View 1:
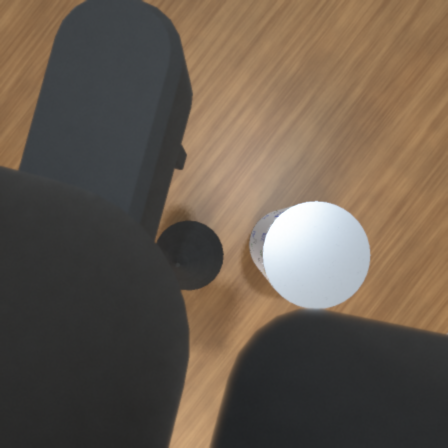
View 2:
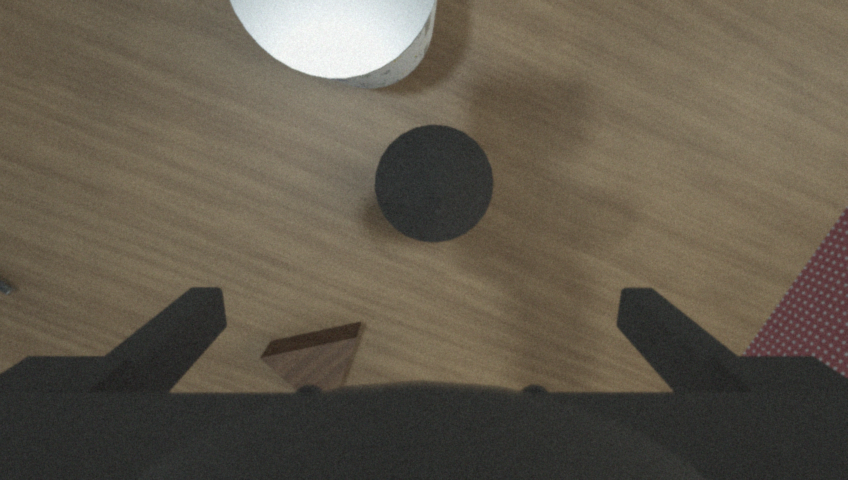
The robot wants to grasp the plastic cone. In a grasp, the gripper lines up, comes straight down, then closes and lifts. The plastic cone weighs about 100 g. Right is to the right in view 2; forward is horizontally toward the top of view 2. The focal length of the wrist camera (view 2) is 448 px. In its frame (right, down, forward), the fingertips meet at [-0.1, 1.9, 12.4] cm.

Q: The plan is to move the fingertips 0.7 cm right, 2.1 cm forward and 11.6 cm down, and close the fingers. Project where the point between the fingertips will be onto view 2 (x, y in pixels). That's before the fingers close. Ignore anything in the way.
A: [436, 171]

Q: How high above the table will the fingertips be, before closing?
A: 5.0 cm

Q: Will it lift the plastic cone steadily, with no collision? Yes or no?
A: No
